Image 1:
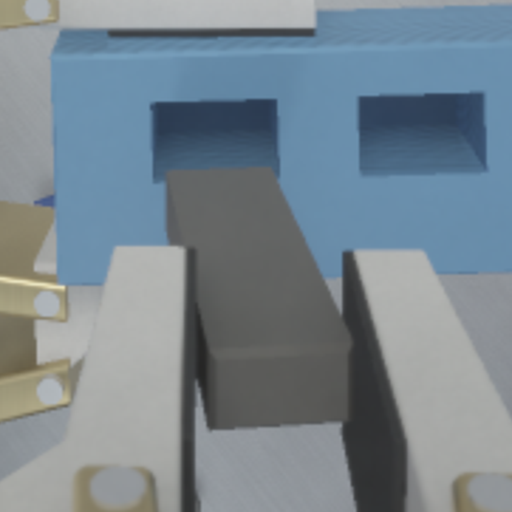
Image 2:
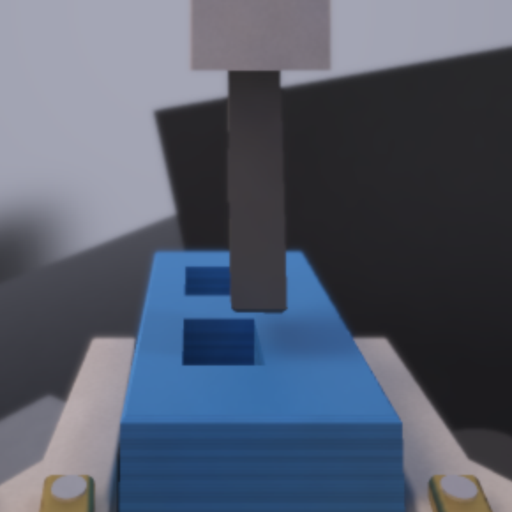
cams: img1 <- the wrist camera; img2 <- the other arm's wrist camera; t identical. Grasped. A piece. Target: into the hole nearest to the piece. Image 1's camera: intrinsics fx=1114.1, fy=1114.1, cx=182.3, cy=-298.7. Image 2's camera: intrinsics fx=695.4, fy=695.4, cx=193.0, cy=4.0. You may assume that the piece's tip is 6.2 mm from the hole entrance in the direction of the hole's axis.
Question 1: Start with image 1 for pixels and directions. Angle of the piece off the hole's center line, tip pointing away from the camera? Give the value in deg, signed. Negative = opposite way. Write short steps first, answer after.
If it were straight, the piece would be seen about 23° from end-on
It's seen about 24° from end-on
Its rear end leans 24 - 23 = 1° farther from the camera, so its tip points closer to the camera
Answer: -1
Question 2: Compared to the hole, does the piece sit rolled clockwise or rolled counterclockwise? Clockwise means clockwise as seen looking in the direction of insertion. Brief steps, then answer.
Across its tip, its midline runs from (170, 197) to (264, 193)
Matched to the hole, that would run from (170, 199) to (264, 191)
So it's rolled about 2° clockwise
Answer: Clockwise
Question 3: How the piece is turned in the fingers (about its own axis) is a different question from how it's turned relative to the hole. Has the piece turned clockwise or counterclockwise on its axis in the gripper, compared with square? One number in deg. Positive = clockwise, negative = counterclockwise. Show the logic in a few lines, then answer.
Across its tip, its midline runs from (170, 197) to (264, 193)
Square in the fingers, that would run from (170, 197) to (264, 193)
So it's rolled about 0°
Answer: 0
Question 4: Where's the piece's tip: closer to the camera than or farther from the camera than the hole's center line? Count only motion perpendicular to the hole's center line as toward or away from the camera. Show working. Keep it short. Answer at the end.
Image 1: tip at (217, 195), hole at (215, 141)
Image 2: tip at (256, 303), hole at (221, 340)
Let g be the gap along the axis, d the offset away from image 1's camera, and s the offset to the right in image 1
s ≈ -0.1 mm
In image 1 it looks 8.1 mm out along the axis: 0.36 g + 0.93 d = 8.1
In image 2 it looks 5.9 mm out along the axis: 0.94 g + 0.02 d + 0.35 s = 5.9
Solving: g = 6.2 mm, d = 6.3 mm
Answer: Farther
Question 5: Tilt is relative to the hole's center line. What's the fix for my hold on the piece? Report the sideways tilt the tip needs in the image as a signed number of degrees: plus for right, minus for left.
7°
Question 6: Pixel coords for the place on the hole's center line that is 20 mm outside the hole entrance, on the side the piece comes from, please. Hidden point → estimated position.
(218, 193)
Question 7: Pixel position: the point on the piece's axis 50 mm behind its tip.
(279, 380)
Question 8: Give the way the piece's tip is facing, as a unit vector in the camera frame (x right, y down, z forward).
[-0.11, 0.01, 0.99]
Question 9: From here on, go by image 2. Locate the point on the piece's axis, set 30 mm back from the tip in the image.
(253, 128)
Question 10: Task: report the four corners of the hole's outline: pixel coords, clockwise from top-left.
(183, 318), (254, 318), (265, 365), (181, 365)
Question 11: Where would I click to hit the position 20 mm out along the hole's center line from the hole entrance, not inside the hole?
(220, 222)
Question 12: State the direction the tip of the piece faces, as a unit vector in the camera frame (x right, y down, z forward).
[0.00, 0.98, -0.21]
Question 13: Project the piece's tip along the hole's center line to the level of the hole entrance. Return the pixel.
(257, 339)
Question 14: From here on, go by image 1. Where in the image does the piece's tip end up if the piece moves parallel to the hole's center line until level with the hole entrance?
(216, 179)
